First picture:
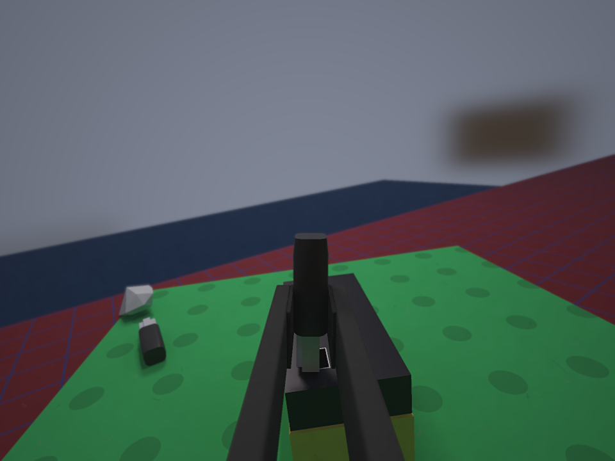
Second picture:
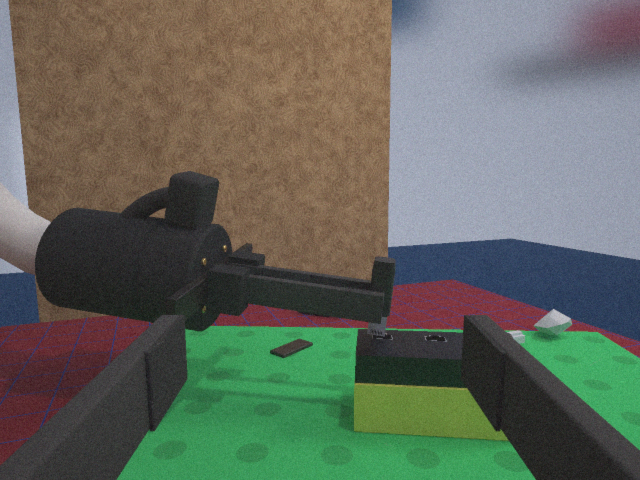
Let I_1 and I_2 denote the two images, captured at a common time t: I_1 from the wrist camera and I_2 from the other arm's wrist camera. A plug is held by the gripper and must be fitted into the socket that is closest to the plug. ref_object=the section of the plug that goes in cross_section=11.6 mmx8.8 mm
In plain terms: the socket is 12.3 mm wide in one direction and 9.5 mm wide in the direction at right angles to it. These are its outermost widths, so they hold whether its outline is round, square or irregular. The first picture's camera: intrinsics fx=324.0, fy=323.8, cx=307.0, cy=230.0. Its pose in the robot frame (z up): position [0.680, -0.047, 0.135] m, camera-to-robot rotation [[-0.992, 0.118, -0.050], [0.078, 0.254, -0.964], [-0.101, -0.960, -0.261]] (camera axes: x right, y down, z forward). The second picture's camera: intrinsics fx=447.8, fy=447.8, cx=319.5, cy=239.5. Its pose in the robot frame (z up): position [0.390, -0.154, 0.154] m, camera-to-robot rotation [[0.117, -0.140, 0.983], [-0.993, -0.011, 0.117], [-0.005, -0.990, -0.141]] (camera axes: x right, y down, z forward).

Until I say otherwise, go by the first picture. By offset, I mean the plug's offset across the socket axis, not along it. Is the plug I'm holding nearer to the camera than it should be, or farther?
It's nearer than it should be.

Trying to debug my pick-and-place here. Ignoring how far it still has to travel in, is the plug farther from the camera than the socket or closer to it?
Closer

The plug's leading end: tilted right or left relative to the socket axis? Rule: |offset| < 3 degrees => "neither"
Left

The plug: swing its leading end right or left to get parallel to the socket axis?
Right

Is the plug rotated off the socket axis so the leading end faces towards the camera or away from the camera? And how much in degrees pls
Towards, 6 degrees

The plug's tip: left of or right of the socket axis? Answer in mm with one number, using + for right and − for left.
-3

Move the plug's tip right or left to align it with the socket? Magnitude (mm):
Right, 3 mm
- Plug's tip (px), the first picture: (310, 363)
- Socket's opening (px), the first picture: (318, 358)
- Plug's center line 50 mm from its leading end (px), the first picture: (310, 240)
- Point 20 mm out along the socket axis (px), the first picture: (313, 315)
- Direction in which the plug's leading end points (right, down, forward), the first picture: [0.00, 0.99, 0.16]
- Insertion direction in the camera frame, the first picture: [0.10, 0.96, 0.26]
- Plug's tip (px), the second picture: (376, 333)
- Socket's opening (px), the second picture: (382, 336)
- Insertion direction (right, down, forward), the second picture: [0.01, 0.99, 0.14]
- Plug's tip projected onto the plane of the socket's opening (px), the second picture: (376, 334)
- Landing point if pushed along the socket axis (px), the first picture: (310, 366)
